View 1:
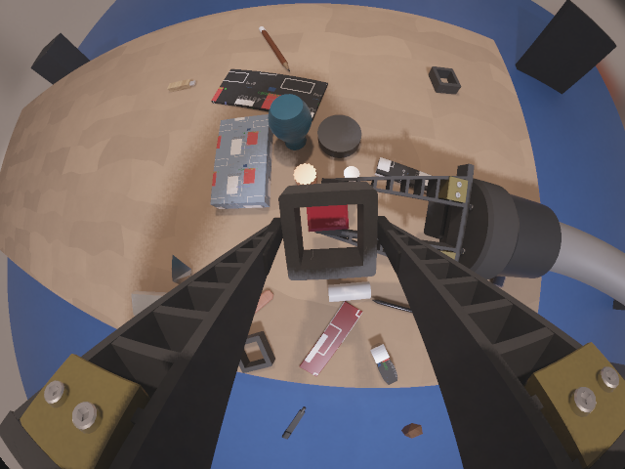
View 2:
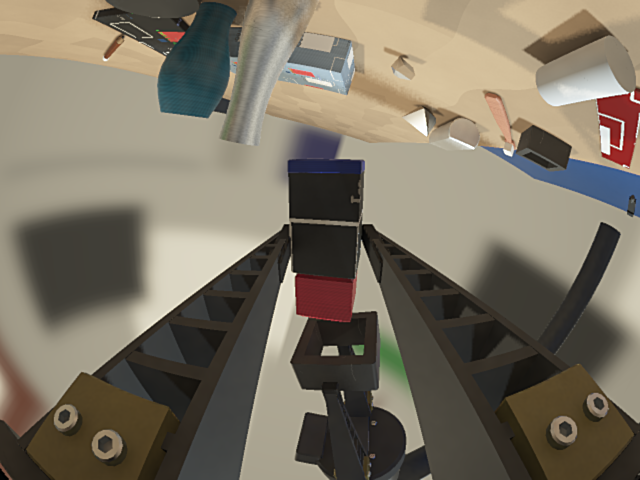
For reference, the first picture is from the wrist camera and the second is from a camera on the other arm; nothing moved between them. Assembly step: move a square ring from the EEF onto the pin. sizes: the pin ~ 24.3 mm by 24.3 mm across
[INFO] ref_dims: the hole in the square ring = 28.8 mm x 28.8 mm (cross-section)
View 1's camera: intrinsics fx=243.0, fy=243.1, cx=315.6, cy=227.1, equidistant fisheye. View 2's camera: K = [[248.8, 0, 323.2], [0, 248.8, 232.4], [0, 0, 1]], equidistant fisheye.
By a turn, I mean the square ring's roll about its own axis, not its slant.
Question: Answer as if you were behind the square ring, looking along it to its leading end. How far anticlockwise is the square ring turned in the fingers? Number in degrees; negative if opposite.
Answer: 2
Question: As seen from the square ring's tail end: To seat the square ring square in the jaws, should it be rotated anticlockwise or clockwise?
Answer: Clockwise
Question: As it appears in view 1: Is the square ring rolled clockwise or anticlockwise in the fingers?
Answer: Anticlockwise
